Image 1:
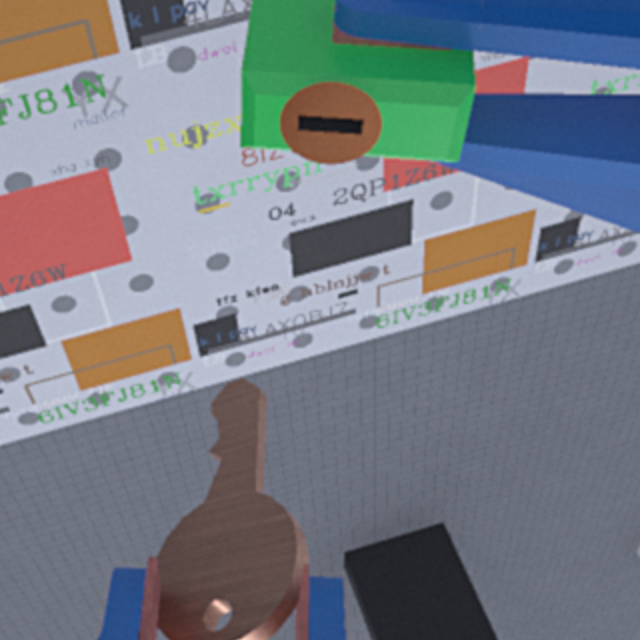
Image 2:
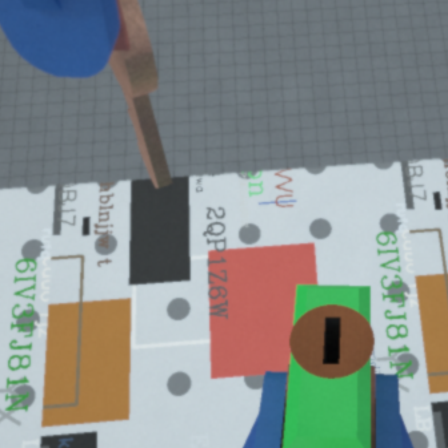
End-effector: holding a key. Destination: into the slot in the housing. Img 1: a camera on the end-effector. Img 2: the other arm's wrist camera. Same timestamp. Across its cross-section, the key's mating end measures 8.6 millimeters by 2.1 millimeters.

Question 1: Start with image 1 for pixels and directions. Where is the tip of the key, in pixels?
(238, 384)
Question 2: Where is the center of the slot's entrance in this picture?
(330, 124)
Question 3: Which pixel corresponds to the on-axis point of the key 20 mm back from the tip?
(231, 501)
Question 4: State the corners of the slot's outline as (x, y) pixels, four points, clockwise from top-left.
(298, 114), (364, 119), (362, 134), (297, 130)
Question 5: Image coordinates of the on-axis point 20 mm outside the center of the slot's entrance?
(324, 222)
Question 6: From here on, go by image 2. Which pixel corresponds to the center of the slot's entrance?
(332, 340)
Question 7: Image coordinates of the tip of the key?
(159, 179)
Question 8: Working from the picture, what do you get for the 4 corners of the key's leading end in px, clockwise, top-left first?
(149, 176), (163, 171), (169, 183), (155, 188)
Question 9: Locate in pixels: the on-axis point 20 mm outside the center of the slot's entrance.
(330, 270)
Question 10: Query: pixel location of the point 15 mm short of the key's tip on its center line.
(137, 103)
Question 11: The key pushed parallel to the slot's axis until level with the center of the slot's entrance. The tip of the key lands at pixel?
(192, 287)
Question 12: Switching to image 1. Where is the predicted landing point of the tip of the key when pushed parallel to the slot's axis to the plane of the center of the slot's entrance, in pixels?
(254, 247)
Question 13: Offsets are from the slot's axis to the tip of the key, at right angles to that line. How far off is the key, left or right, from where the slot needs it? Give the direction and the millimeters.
9.7 mm left
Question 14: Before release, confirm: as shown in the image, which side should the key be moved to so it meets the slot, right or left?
Right
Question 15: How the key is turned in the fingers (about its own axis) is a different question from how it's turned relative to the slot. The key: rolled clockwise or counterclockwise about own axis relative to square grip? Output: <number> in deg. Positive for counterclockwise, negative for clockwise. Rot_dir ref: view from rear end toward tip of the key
30
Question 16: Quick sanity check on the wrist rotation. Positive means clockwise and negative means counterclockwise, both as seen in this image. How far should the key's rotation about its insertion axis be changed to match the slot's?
30°
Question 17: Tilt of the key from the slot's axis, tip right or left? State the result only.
Left
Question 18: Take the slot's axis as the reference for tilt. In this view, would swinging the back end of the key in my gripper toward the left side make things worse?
No
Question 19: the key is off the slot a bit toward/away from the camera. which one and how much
away, 26.1 mm
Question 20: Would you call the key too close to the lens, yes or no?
No
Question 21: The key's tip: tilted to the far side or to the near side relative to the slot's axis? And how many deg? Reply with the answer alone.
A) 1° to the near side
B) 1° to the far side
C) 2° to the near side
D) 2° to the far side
D
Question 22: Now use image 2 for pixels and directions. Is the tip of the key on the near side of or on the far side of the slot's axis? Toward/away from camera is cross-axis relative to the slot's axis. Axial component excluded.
Far side
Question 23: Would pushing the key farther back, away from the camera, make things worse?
Yes
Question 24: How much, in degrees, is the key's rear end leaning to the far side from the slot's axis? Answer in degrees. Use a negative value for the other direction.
-3
